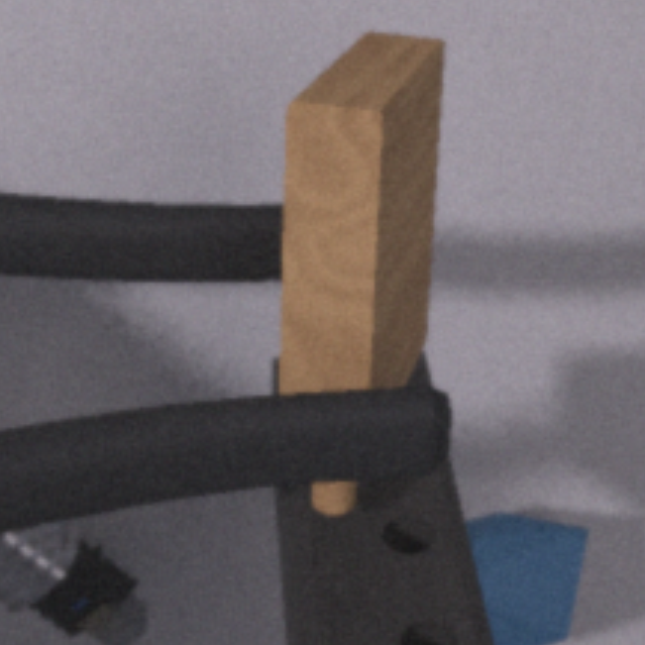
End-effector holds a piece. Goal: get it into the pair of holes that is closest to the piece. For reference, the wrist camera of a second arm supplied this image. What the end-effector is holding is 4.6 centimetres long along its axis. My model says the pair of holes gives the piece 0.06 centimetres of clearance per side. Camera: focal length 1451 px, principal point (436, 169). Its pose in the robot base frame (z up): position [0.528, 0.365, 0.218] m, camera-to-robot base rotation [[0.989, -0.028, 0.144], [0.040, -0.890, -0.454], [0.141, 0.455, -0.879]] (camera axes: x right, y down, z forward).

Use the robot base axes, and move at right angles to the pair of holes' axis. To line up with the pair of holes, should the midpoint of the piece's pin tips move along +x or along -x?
+x
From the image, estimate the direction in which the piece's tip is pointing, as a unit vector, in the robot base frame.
[-0.04, -0.99, 0.13]
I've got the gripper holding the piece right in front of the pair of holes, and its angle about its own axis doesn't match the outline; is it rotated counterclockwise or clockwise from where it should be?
It's rotated 21° clockwise from where it should be.
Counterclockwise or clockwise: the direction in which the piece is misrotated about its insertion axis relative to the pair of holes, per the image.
clockwise
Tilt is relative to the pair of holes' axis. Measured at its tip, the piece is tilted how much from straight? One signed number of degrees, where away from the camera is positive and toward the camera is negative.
-10°
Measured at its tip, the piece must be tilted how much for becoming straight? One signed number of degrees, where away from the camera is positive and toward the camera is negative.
+10°
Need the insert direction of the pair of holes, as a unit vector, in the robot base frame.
[0.00, -1.00, -0.05]
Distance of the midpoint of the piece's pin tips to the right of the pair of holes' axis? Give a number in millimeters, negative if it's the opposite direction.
-4.9
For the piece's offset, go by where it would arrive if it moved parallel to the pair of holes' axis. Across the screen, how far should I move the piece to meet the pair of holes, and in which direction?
4.9 mm to the right
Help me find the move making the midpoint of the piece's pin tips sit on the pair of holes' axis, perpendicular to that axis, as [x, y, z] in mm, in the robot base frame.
[4.9, 0.0, 0.4]
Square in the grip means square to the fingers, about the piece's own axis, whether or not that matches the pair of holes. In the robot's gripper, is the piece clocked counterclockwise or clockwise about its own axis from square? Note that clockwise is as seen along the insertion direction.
clockwise
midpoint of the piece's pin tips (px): (355, 464)
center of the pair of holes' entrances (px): (398, 478)
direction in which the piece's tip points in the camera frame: [-0.06, 0.94, 0.33]
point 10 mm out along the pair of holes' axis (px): (401, 408)
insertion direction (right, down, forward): [-0.05, 0.87, 0.50]
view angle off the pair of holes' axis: 48°
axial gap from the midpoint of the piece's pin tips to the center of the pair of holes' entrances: 2.0 mm
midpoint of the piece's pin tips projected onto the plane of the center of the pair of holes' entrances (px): (354, 478)
